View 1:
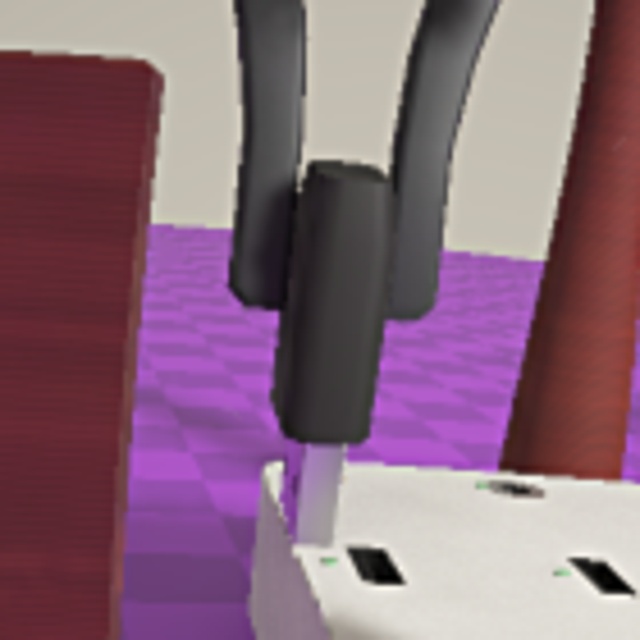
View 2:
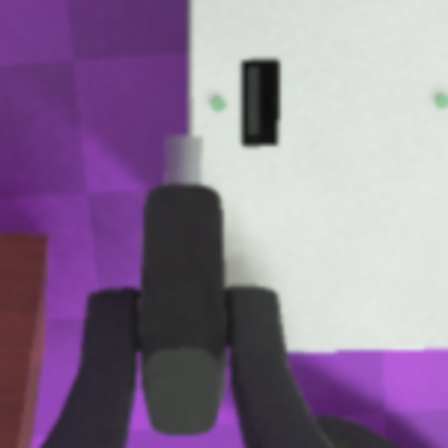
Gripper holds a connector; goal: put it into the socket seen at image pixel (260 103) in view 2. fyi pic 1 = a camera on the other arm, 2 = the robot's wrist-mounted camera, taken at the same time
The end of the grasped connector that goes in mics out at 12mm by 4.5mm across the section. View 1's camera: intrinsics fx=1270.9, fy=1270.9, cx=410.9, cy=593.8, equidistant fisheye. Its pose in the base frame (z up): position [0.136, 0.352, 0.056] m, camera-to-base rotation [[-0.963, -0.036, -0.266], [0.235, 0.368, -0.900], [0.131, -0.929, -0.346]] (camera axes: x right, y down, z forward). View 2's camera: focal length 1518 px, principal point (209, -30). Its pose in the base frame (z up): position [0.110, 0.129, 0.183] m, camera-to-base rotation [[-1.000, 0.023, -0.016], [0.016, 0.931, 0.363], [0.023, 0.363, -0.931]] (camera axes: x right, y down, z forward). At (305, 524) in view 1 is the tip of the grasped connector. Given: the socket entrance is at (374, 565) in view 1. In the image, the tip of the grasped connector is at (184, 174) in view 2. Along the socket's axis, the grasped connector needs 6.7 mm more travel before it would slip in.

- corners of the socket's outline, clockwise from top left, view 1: (343, 545), (384, 548), (407, 585), (363, 583)
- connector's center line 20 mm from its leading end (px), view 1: (326, 348)
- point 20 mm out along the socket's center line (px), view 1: (396, 398)
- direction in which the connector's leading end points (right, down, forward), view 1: [-0.14, 0.88, 0.45]
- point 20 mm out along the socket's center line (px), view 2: (269, 179)
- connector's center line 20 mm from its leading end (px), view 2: (183, 276)
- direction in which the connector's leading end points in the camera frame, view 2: [-0.01, -0.47, 0.88]
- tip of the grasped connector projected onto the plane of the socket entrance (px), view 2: (184, 149)
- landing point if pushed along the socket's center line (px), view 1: (299, 581)
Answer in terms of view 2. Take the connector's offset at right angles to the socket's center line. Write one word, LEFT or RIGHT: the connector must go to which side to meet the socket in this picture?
RIGHT
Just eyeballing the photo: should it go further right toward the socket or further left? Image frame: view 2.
It should go further right.
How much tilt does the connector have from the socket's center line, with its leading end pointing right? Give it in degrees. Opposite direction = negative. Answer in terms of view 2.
1
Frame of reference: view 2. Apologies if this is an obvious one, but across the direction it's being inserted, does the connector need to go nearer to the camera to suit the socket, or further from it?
nearer
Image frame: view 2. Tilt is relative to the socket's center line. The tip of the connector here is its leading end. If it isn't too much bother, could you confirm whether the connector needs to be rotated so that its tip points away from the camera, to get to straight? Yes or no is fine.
Yes
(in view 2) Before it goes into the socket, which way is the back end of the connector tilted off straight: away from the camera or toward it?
The back end is tilted 6° away from the camera.
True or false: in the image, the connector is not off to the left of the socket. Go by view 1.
False
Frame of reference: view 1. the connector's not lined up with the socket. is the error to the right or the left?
to the left
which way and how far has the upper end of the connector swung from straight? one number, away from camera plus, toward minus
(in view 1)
-7°
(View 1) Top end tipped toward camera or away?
toward
